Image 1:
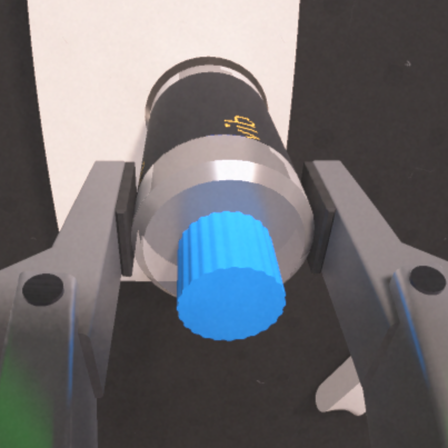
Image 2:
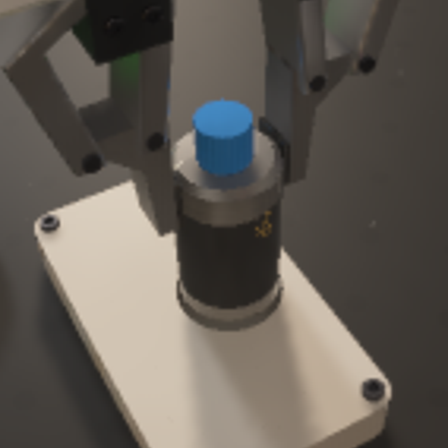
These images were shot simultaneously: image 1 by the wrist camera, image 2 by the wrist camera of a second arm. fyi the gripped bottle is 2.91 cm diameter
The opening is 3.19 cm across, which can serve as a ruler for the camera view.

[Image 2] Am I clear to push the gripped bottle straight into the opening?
Yes. It's lined up and straight, so push it straight in.
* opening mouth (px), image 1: (207, 116)
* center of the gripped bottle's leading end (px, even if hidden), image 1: (207, 117)
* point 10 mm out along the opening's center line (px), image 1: (209, 132)
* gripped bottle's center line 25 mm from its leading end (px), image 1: (214, 165)
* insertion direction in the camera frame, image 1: [0.00, -0.47, 0.88]
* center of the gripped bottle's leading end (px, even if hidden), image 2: (229, 286)
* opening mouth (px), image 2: (229, 288)
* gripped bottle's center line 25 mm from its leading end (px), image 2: (227, 228)
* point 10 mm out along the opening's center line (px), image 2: (228, 266)
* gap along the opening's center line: 0.9 mm
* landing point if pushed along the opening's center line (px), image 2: (229, 287)
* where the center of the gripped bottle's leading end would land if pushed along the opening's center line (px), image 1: (207, 116)
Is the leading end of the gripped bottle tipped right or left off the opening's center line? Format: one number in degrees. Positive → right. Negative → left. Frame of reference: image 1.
0.1
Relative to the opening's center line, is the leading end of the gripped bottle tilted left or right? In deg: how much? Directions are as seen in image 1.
0.1° right
